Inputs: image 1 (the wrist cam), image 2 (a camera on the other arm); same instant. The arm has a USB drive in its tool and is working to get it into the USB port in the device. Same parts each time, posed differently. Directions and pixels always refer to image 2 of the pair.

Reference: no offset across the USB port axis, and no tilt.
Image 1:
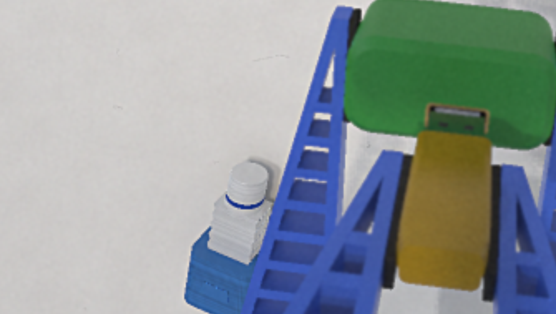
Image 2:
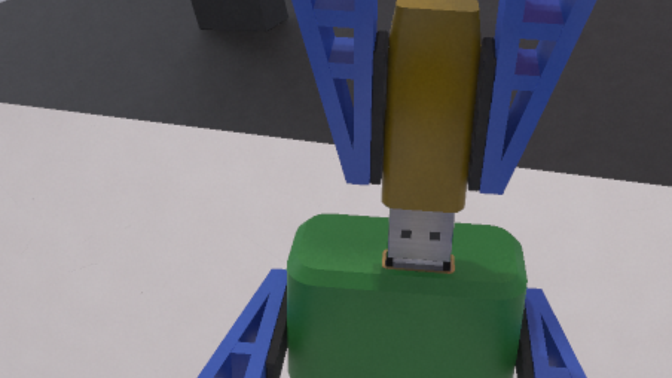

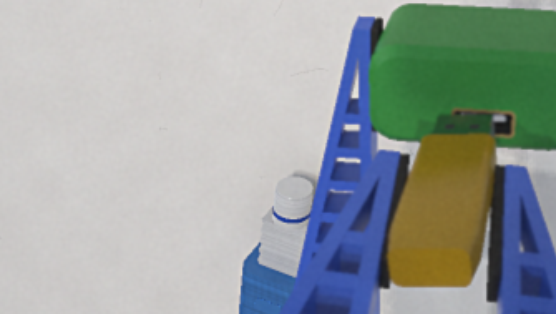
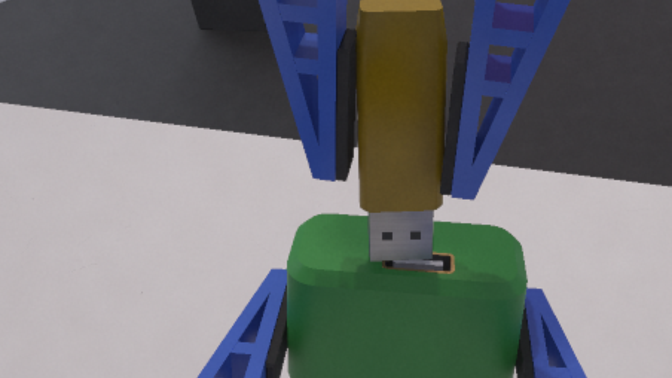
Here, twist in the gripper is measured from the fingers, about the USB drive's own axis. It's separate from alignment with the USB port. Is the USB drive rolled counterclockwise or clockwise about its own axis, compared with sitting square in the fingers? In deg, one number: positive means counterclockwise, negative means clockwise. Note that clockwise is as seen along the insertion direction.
11
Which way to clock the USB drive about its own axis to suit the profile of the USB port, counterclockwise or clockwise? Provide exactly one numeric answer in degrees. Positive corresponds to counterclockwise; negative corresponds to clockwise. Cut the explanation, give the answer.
-7
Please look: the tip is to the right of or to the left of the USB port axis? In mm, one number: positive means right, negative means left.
-3.5
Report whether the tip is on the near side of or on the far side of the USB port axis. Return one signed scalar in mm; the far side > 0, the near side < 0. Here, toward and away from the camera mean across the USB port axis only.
0.2
